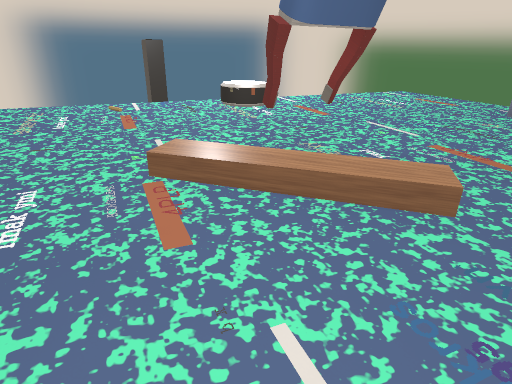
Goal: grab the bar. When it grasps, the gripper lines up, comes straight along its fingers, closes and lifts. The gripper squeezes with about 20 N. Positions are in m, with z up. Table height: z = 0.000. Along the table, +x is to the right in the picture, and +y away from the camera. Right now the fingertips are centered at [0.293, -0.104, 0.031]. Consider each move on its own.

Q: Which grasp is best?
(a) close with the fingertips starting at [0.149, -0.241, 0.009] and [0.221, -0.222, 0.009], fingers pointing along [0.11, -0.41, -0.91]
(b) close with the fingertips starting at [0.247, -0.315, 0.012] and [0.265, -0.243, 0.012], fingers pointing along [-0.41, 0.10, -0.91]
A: (b)
